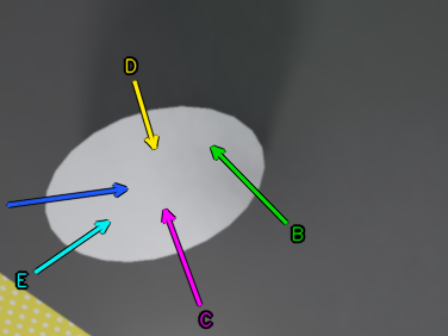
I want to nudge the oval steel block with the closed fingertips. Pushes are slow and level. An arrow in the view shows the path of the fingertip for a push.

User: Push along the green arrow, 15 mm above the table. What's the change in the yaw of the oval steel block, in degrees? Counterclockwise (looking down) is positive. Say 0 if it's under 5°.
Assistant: 34
